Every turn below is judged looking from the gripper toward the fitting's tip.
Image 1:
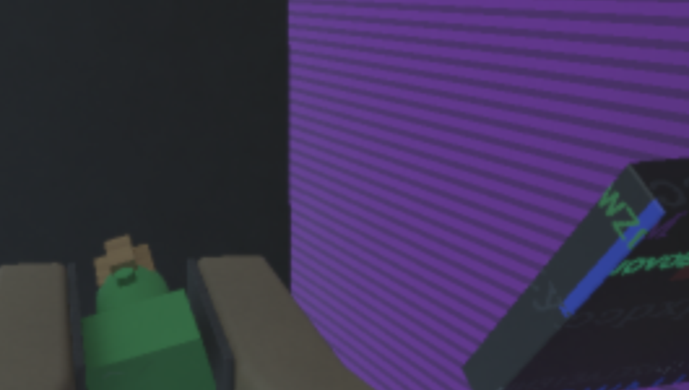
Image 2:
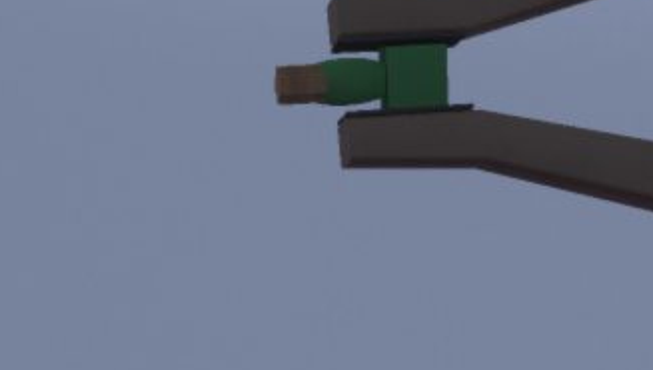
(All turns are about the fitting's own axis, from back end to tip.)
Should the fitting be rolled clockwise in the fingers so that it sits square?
yes
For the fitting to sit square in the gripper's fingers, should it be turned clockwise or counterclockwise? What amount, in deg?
15.4 degrees clockwise
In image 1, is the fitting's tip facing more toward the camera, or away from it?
away
